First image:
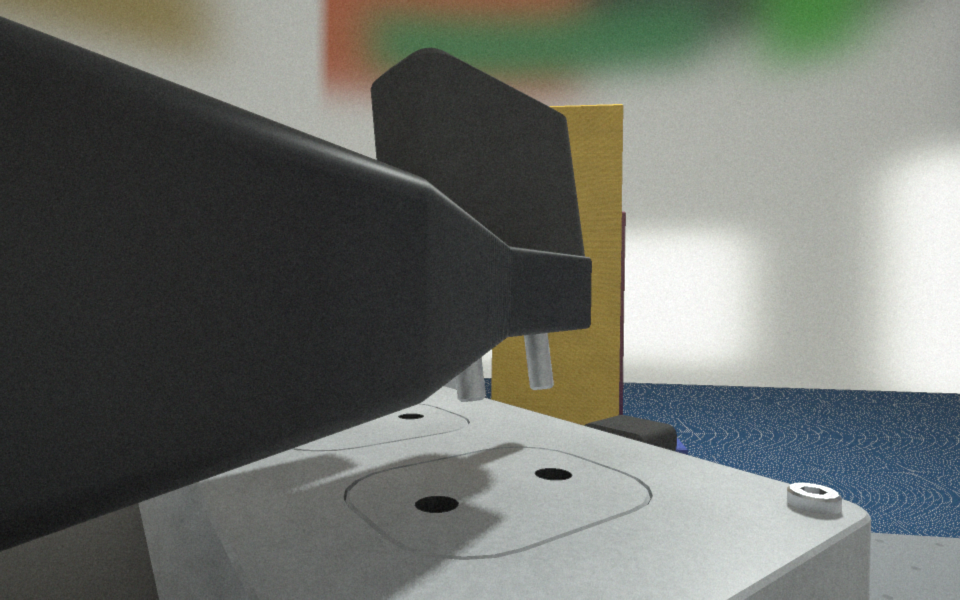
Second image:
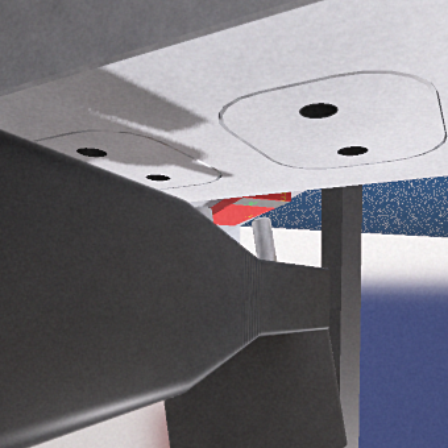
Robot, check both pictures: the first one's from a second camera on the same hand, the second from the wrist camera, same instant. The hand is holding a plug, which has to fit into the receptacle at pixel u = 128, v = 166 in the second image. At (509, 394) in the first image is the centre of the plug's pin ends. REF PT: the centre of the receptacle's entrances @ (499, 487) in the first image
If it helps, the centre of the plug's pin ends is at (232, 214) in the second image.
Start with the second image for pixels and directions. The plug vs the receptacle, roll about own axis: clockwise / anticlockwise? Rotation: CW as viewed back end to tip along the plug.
anticlockwise
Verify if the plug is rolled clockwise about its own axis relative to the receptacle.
no
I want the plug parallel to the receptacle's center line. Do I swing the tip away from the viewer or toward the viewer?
toward
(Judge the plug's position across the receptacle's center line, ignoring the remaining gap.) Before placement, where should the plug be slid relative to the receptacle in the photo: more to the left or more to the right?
It should be slid more to the left.
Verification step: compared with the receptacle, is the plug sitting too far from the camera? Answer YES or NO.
YES
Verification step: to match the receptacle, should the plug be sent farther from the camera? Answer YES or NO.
NO
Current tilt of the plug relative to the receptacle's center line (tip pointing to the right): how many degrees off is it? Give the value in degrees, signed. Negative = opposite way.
-8
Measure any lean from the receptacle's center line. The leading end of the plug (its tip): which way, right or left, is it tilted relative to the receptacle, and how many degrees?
Left, 8°
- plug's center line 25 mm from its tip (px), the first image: (493, 250)
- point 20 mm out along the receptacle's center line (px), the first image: (501, 334)
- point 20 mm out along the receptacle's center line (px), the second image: (127, 268)
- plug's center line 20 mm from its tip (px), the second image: (246, 309)
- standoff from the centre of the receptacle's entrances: 8.2 mm
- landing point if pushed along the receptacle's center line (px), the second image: (233, 174)
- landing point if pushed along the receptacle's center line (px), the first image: (509, 442)
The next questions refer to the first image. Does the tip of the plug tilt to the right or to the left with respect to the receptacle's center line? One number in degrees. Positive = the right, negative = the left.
7
